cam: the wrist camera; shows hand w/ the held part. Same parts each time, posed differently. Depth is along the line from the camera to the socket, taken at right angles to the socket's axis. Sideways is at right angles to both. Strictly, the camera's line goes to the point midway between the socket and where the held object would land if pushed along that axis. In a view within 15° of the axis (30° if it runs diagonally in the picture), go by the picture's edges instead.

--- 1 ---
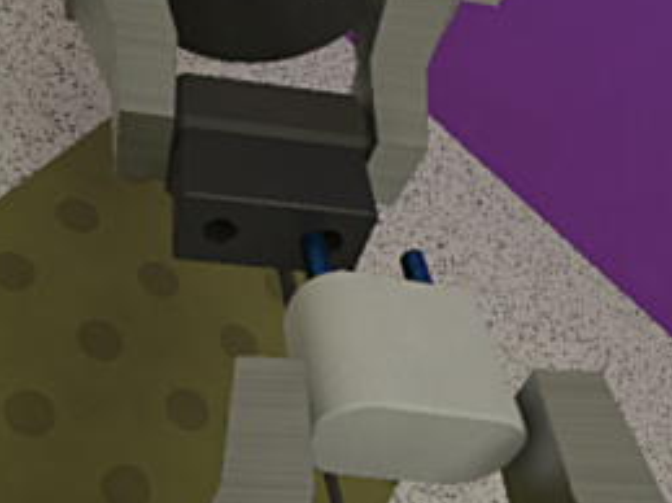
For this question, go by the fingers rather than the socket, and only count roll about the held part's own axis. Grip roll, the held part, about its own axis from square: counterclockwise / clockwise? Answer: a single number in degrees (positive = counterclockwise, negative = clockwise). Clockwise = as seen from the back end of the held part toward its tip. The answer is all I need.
-11
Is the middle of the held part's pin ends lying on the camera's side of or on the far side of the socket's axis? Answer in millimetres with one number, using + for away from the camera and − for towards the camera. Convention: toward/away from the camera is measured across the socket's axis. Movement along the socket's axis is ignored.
6
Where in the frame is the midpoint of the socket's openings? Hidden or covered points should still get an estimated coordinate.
(273, 238)
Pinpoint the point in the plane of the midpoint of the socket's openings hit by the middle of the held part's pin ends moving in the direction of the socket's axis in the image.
(361, 247)
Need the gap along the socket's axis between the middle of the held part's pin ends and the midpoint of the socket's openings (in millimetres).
0

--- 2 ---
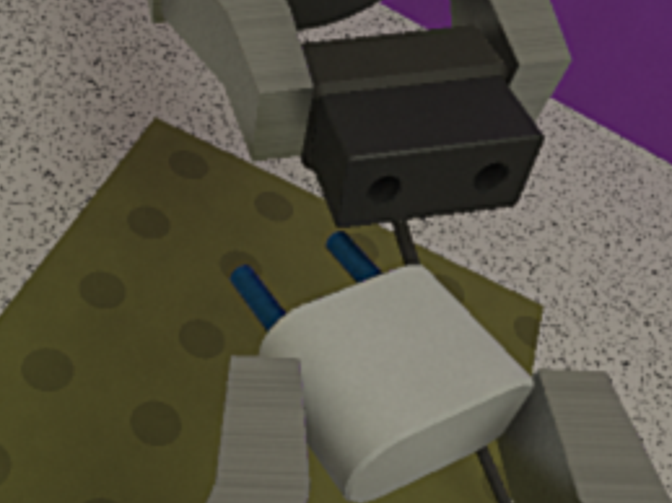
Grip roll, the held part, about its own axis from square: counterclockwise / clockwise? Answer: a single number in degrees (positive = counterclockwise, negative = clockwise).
3
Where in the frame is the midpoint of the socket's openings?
(437, 184)
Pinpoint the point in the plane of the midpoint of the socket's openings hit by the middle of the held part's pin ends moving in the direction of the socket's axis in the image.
(281, 235)
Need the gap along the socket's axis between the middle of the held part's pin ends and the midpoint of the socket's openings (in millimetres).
5

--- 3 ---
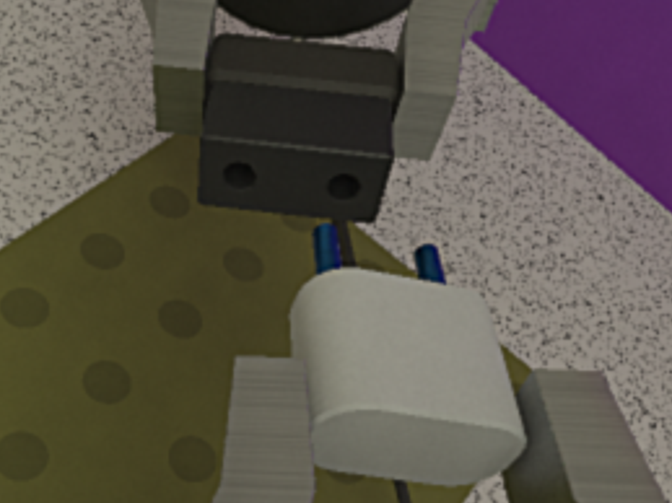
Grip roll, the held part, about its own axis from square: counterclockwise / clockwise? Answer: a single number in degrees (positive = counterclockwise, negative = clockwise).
-10
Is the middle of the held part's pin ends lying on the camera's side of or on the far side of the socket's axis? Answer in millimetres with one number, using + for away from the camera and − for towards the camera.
5
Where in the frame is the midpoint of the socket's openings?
(291, 182)
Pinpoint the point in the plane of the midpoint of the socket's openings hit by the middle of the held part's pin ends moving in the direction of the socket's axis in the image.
(374, 204)
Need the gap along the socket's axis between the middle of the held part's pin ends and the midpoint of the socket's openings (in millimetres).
10

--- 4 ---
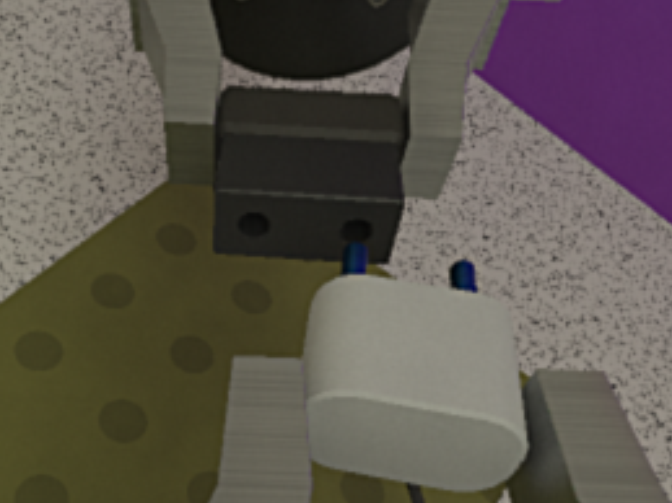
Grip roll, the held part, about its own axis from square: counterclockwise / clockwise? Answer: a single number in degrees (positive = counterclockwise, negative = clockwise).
-1
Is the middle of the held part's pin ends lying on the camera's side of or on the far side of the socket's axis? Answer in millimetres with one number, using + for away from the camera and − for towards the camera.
4
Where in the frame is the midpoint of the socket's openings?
(304, 229)
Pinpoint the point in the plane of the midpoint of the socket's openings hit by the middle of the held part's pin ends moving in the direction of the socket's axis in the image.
(405, 236)
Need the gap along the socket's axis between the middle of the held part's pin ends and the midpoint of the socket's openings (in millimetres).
6

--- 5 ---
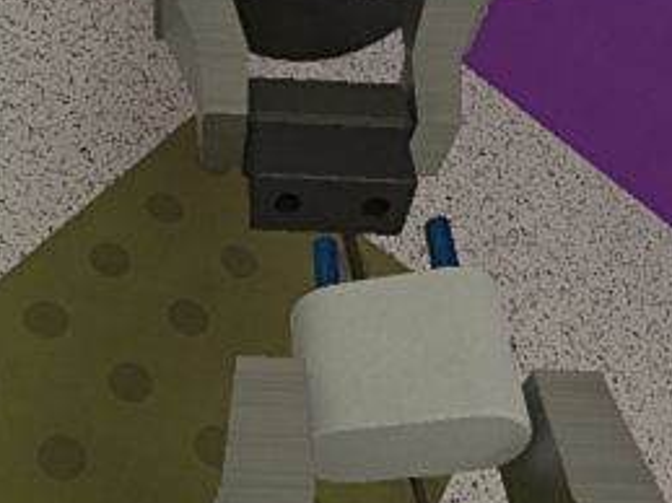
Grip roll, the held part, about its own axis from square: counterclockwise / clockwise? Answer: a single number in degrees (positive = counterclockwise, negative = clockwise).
18
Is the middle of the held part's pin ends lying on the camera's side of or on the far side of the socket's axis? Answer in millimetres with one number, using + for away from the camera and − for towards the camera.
-15
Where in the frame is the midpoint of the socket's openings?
(331, 207)
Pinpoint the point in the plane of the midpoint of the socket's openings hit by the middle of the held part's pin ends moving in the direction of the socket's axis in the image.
(362, 138)
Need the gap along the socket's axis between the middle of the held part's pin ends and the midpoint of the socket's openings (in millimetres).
27

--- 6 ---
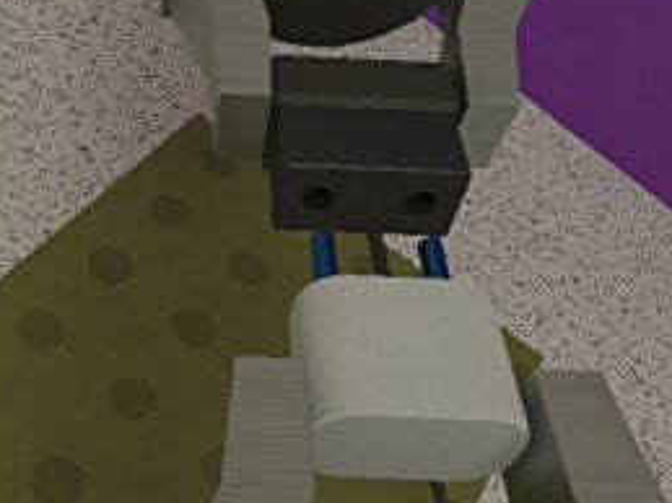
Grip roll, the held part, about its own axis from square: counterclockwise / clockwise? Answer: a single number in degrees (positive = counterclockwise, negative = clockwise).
0
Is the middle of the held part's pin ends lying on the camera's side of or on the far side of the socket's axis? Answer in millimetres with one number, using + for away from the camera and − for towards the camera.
0
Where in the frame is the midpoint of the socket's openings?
(368, 203)
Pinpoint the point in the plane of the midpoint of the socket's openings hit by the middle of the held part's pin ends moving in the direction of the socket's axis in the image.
(368, 203)
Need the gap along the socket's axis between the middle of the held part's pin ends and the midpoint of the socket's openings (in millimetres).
10
